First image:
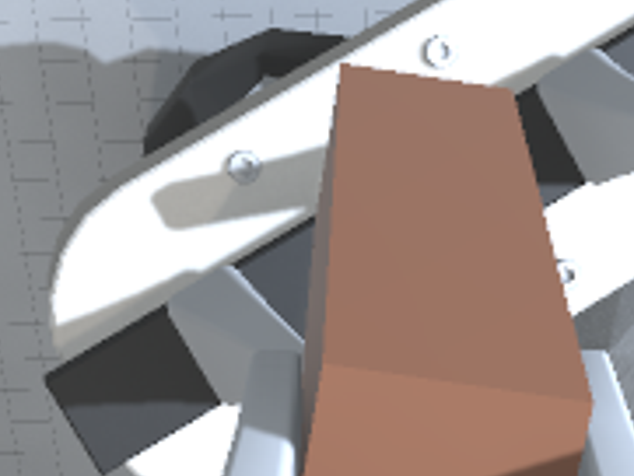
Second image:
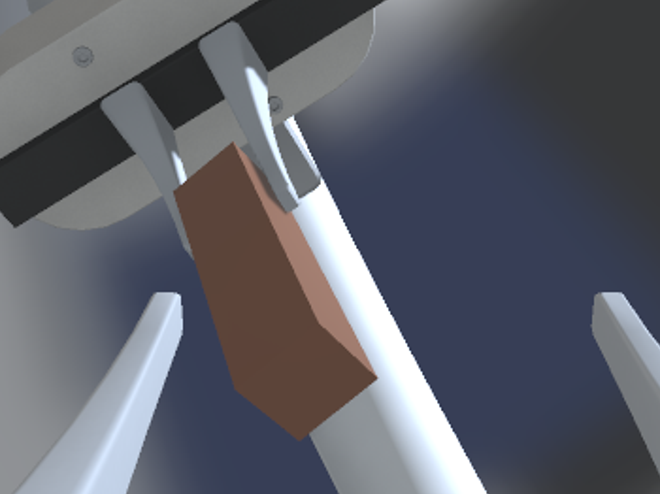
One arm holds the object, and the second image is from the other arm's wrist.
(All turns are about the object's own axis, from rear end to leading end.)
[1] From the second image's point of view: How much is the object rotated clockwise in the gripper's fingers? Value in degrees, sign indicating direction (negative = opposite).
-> -9
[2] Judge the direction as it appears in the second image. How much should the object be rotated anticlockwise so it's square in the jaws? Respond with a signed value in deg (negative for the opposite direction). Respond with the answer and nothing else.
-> -9
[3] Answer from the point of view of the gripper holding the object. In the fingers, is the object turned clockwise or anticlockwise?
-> Clockwise
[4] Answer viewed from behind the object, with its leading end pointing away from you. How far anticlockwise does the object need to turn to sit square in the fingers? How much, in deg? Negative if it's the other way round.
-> 9
